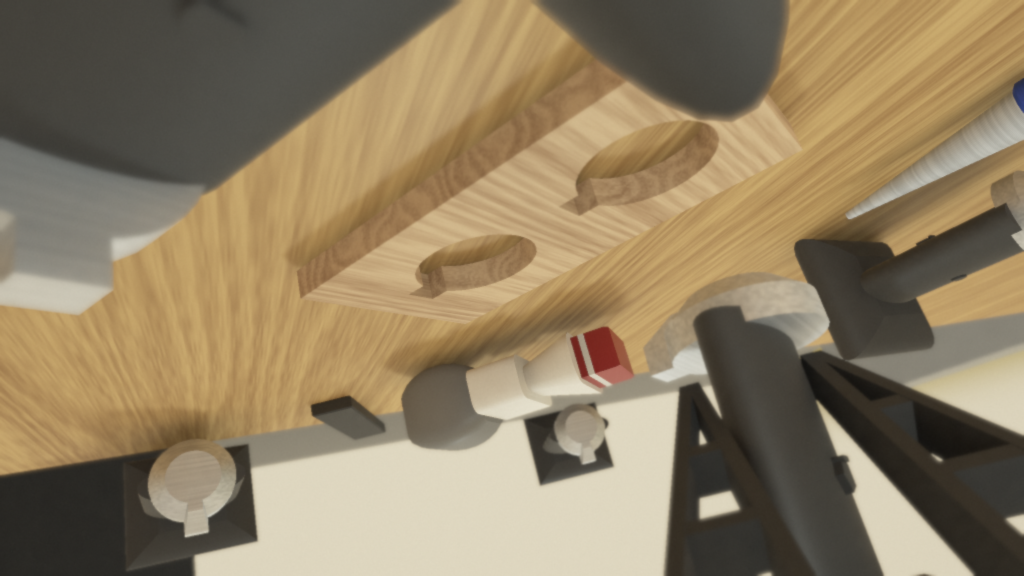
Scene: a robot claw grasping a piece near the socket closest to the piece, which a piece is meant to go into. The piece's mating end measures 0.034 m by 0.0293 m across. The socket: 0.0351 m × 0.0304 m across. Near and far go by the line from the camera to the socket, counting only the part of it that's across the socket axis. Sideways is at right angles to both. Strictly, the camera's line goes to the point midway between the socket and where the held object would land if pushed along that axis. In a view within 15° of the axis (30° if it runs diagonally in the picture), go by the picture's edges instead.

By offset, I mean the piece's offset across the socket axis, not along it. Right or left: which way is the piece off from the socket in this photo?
It's off to the right.

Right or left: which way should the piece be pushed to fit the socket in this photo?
It should be pushed to the left.

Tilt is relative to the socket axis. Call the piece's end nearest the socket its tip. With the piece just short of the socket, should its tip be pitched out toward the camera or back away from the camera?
Out toward the camera

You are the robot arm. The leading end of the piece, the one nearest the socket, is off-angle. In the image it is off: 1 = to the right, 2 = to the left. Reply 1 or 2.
1

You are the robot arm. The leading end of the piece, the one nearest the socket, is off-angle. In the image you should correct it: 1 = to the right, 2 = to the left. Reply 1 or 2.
2

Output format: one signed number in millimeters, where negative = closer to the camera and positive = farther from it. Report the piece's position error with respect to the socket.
7.7

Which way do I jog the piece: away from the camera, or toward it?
toward
